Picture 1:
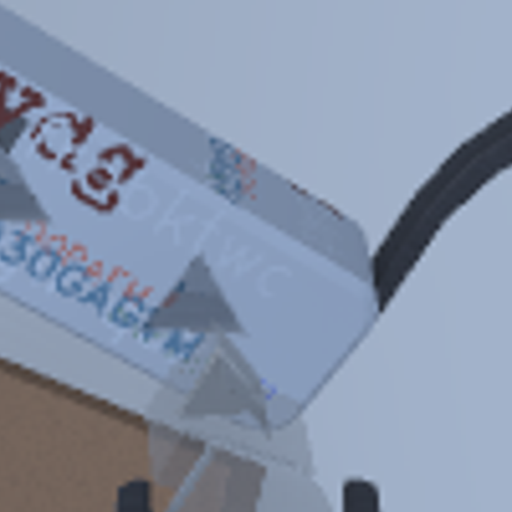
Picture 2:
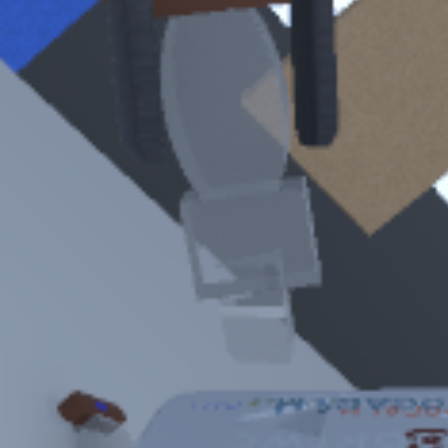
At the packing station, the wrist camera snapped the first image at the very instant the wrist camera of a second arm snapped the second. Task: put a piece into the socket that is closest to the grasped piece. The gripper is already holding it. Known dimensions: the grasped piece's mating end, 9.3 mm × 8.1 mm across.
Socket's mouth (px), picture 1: (195, 309)
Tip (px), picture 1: (215, 353)
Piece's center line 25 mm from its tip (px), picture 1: (238, 503)
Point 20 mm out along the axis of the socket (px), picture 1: (195, 408)
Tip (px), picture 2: (273, 356)
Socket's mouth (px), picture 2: (294, 417)
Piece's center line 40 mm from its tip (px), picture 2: (215, 26)
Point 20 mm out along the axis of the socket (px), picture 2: (285, 264)
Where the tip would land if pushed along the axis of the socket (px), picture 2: (277, 419)
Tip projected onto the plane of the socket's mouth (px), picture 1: (214, 313)

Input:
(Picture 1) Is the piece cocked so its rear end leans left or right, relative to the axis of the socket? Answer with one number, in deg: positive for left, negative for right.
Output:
-5

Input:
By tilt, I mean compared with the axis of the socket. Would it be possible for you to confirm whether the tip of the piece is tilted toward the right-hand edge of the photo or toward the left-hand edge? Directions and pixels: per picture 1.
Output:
It is tilted toward the left-hand edge.

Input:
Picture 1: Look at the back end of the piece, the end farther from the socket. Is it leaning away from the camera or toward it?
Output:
Away

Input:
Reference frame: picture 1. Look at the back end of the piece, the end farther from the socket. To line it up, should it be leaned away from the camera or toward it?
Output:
Toward it

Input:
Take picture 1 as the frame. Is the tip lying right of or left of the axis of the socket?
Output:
Right

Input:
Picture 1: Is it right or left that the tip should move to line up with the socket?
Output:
Left

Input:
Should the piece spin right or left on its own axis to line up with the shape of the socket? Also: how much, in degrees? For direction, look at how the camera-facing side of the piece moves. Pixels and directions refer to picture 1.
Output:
Right, 6°

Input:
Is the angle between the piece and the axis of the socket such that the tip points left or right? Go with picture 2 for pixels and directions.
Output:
Right

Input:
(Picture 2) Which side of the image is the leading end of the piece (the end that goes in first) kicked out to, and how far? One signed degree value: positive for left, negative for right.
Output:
-6°

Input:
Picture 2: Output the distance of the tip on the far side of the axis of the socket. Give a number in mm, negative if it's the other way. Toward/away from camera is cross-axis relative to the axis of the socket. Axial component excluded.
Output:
0

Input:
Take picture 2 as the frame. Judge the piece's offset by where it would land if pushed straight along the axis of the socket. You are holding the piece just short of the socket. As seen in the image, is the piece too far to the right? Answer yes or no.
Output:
No
